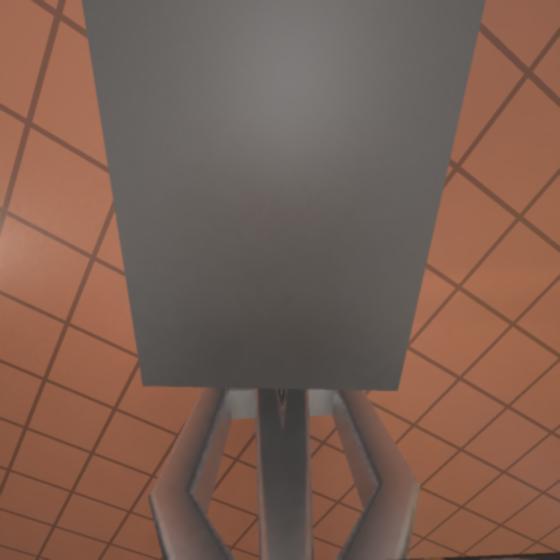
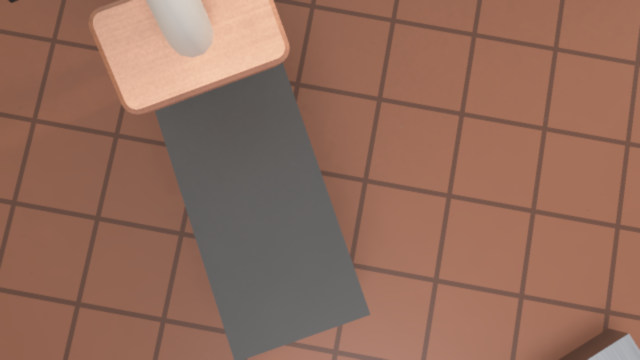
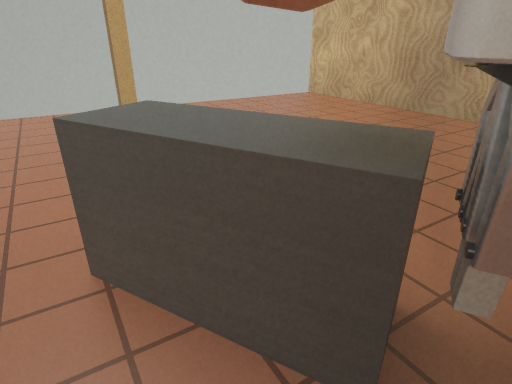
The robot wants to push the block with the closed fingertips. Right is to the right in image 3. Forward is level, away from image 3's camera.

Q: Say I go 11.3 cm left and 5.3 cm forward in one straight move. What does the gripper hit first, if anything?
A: The block
